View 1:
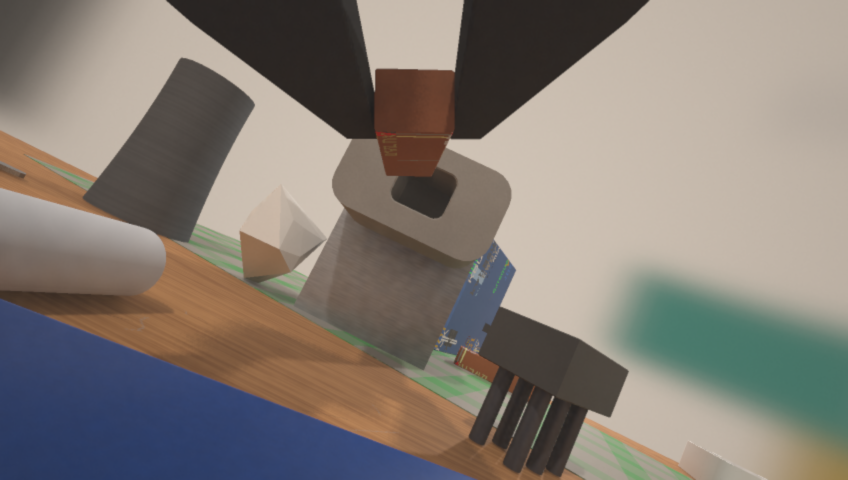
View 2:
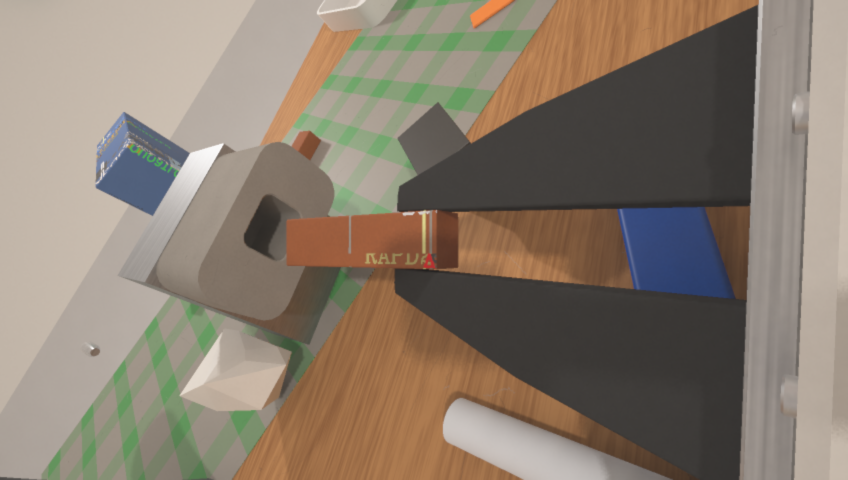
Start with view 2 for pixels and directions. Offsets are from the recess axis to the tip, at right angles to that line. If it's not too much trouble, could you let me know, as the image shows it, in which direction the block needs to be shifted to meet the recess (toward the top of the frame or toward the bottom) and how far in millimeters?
Toward the top of the frame, 5.2 mm
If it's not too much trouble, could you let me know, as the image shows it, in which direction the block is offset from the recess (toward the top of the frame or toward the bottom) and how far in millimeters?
Toward the bottom of the frame, 5.2 mm
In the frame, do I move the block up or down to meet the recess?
up
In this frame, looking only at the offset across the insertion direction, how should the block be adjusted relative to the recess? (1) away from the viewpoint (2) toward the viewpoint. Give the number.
1
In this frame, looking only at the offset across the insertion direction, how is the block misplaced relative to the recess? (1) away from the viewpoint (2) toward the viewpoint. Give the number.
2
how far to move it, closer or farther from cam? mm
farther, 3.9 mm
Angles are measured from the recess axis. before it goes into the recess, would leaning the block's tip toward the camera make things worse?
yes
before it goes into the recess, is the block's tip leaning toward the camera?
yes
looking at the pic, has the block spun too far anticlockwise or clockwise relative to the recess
anticlockwise
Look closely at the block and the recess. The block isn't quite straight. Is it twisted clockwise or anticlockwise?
anticlockwise
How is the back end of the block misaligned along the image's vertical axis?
Tilted up
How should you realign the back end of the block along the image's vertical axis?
Tilt it down
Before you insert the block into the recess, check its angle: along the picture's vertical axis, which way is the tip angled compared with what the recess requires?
Down
